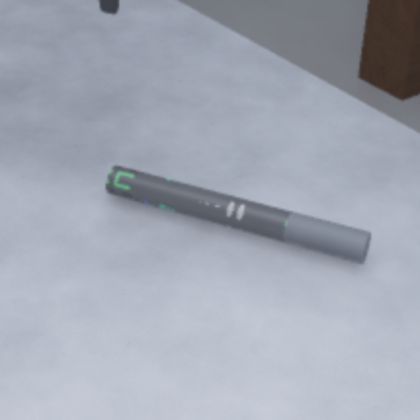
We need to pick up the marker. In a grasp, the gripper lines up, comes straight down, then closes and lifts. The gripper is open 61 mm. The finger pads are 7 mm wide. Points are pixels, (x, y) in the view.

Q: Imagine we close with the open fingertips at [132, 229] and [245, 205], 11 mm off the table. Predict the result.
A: A finger hits the marker on the way in.
